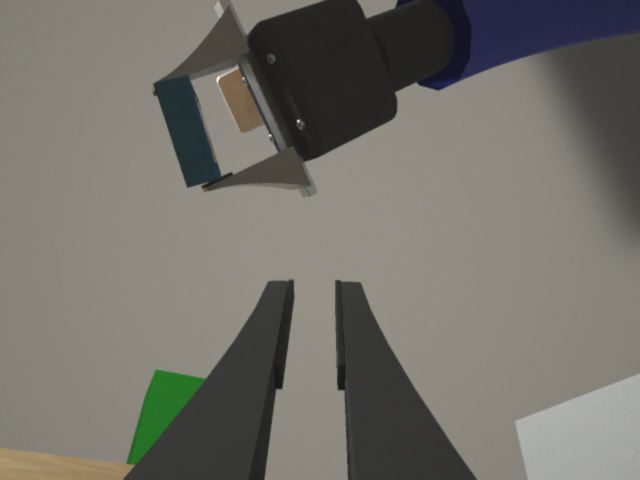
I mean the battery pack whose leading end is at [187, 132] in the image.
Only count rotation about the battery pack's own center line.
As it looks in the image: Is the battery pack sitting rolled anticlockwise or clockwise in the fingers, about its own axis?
clockwise
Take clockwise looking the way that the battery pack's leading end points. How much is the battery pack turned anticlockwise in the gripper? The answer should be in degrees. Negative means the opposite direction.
10
